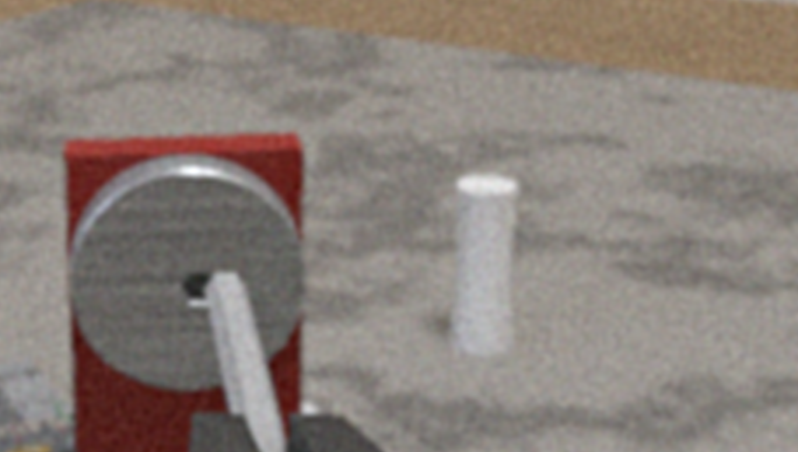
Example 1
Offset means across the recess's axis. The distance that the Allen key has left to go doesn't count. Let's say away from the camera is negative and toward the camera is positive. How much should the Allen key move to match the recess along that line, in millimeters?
-12 mm

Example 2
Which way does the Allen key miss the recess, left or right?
right

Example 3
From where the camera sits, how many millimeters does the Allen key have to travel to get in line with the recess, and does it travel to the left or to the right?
3 mm, to the left

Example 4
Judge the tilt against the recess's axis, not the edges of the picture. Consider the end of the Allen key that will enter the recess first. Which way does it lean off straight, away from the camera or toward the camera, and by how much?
Toward the camera, 3.9°
